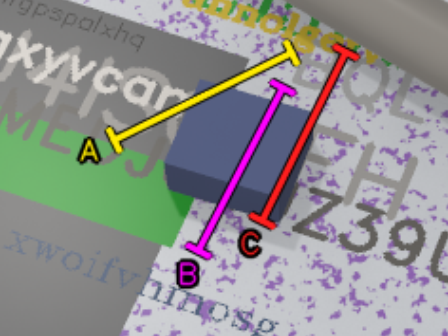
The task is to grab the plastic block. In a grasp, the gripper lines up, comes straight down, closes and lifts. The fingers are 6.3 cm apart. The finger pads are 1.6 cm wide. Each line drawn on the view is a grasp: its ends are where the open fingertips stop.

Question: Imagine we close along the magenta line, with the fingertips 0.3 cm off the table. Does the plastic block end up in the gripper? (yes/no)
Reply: yes
